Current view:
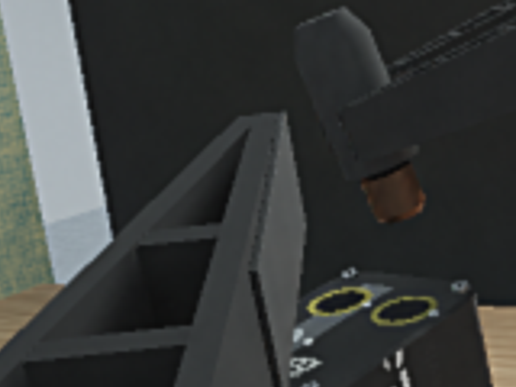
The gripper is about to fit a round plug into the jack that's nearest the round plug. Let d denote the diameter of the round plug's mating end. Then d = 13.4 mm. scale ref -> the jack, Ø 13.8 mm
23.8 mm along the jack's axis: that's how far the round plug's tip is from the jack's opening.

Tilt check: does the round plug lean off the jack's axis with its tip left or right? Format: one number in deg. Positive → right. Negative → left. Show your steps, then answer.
Tip at [403, 215]
50 mm back along its center line: [323, 25]
If it were straight, that would be at [361, 16]
The difference has a component of 38.4 px left
At about 4.24 px/mm, that's 38.4 / 4.24 = 9.1 mm
Its tail end leans asin(9.1 / 50) = 10° that way, so its tip points right
=> 10

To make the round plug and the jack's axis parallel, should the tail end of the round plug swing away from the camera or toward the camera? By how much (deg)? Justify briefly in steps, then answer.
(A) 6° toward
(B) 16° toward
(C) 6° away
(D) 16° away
If it were straight, the round plug would be seen about 72° from end-on
It's seen about 78° from end-on
Its tail end leans 78 - 72 = 6° away from the camera, so its tip points toward the camera
=> A

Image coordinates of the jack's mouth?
[404, 310]

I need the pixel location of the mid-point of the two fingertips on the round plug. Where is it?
[336, 134]

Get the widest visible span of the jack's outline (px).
54 px

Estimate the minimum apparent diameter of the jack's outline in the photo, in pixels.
20 px

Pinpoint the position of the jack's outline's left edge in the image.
[377, 315]

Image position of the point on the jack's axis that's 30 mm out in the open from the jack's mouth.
[379, 199]

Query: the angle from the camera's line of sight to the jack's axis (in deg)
68°

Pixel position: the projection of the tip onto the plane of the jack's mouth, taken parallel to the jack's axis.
[422, 301]

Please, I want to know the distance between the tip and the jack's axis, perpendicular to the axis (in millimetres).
5.8 mm
